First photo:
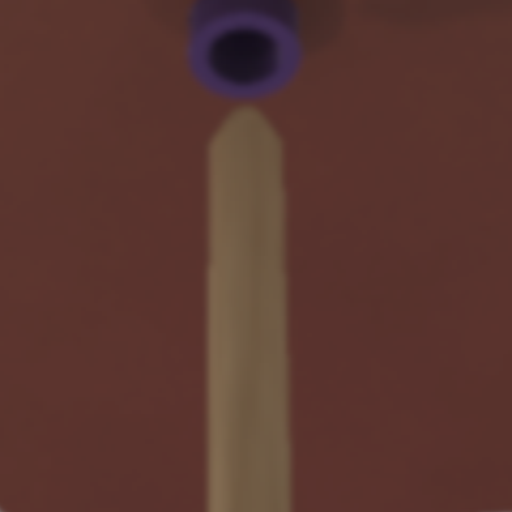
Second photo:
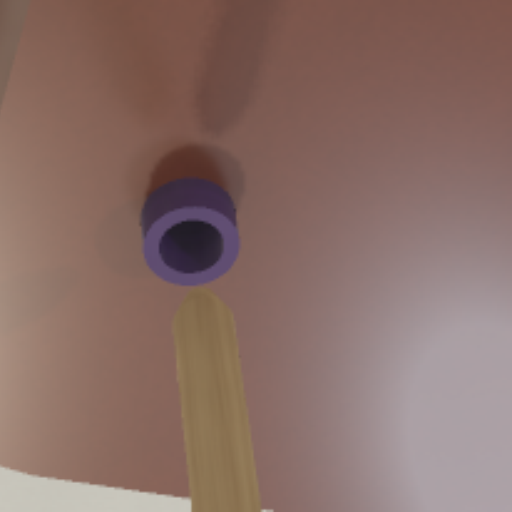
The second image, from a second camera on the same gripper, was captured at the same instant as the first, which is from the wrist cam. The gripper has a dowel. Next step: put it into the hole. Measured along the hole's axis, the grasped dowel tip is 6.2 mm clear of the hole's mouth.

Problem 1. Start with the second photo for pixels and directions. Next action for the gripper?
It's lined up and straight, so push it straight in.
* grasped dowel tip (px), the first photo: [246, 120]
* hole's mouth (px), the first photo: [244, 56]
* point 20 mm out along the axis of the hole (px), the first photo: [247, 267]
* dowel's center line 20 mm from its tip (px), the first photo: [248, 345]
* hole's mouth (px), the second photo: [191, 246]
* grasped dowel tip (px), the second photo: [200, 299]
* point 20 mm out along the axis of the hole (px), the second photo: [211, 427]
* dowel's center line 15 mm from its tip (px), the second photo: [218, 441]
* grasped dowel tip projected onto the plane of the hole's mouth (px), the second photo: [194, 247]
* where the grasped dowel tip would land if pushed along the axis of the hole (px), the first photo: [245, 58]
